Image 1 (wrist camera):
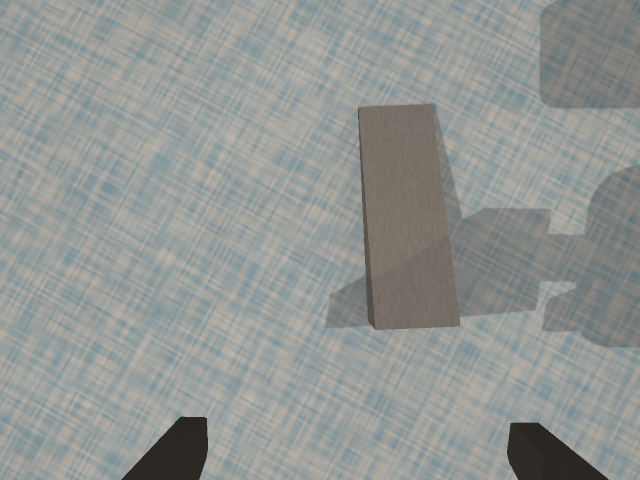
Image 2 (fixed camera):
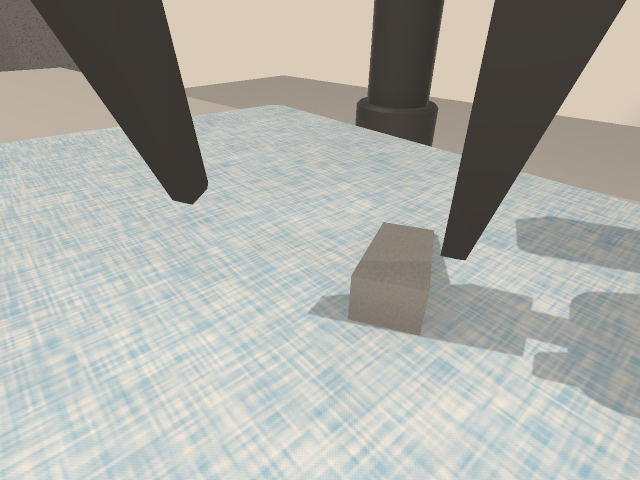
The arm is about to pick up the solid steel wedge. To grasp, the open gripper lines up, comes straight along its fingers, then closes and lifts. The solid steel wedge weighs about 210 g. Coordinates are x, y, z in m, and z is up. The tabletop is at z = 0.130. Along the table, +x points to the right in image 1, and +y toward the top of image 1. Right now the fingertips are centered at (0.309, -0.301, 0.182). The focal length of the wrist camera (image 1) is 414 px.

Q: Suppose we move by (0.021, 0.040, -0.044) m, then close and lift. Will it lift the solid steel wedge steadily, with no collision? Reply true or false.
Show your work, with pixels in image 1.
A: Open fingertips: (302, 267) and (510, 271)
Their height above the table: 0.009 m
Way in: clear.
The fingers overlap it by 0.012 m from their tips.
Width at the pads: 0.028 m
Once gripped, the pads press on it head-on.
Weight: about 210 g
Center of mass: (404, 237)
The pads can hold that.
Answer: true
